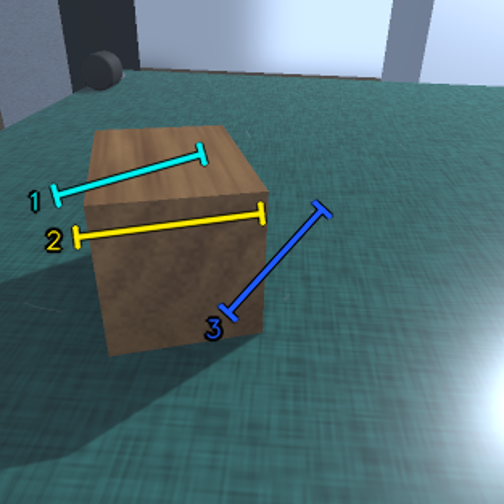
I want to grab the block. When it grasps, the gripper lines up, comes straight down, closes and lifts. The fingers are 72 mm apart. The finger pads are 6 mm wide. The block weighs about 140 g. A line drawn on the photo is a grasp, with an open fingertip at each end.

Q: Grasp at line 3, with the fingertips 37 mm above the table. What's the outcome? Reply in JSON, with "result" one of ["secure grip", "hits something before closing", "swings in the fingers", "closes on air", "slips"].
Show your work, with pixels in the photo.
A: Open fingertips: [228, 312] and [322, 209]
Way in: clear.
Between the pads: nothing. They close 4 mm to the side of it.
Answer: {"result": "closes on air"}
